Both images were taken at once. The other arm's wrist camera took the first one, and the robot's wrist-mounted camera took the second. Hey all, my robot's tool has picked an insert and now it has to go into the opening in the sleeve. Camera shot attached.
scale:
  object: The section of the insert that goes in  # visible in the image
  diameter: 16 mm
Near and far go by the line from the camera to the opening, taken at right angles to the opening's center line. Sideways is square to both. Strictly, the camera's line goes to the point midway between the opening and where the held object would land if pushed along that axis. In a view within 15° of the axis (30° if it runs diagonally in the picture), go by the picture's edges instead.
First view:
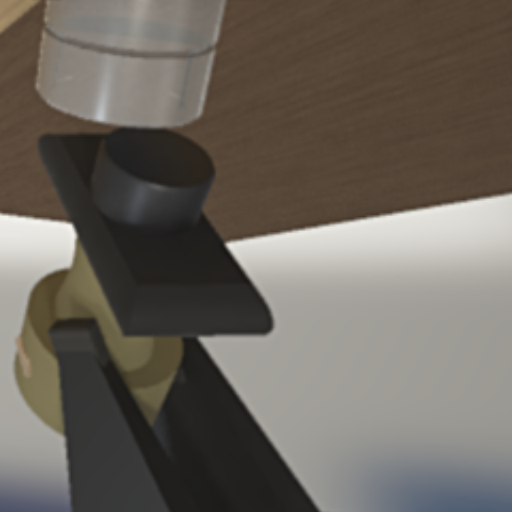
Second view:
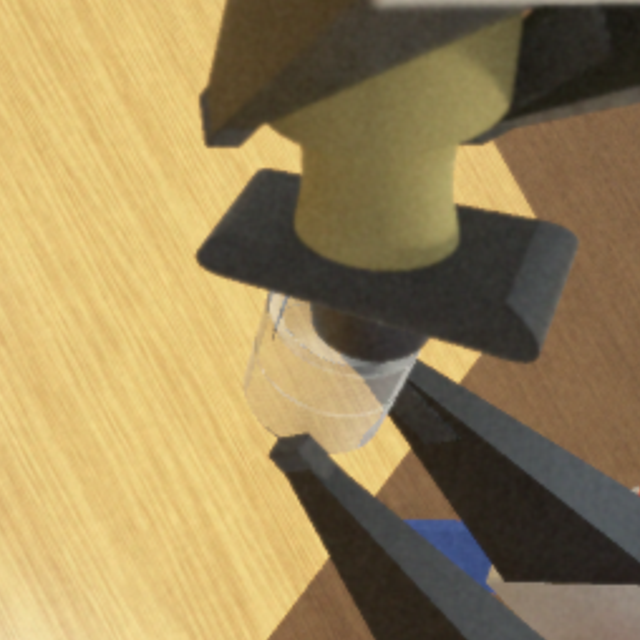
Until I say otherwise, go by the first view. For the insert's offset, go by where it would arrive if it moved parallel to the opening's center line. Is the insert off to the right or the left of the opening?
It's off to the right.
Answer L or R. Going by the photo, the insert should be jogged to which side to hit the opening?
L
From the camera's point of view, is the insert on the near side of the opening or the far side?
The near side.
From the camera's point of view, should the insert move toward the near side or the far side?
Toward the far side.
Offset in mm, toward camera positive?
0.9 mm
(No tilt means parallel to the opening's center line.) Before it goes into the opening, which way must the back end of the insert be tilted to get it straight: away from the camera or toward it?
The back end must be tilted 13° toward the camera.
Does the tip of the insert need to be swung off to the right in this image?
No.
